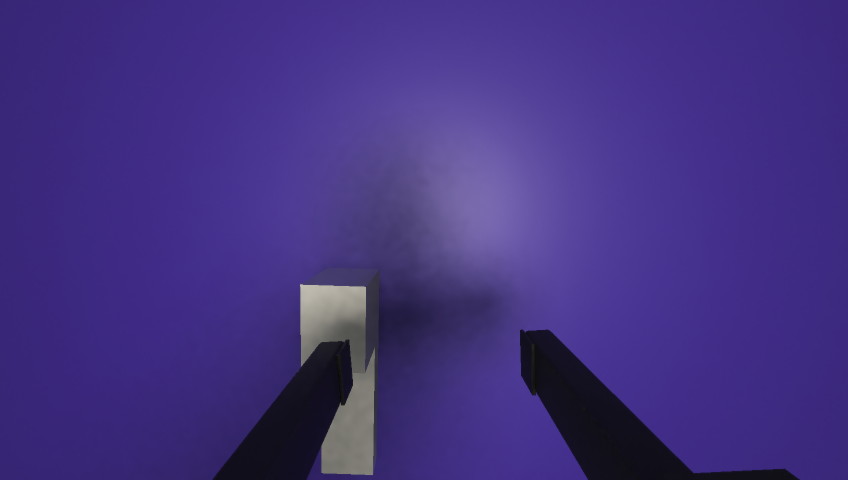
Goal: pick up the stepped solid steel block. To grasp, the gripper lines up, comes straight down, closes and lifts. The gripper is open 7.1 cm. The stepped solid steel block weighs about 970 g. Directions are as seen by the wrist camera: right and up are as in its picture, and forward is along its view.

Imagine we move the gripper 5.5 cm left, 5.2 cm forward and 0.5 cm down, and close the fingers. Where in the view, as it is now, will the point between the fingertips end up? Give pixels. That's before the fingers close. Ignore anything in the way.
[338, 333]

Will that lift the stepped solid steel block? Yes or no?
Yes

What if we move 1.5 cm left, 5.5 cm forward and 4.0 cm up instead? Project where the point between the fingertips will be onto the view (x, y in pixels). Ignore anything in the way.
[406, 255]

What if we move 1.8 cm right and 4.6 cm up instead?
[479, 247]
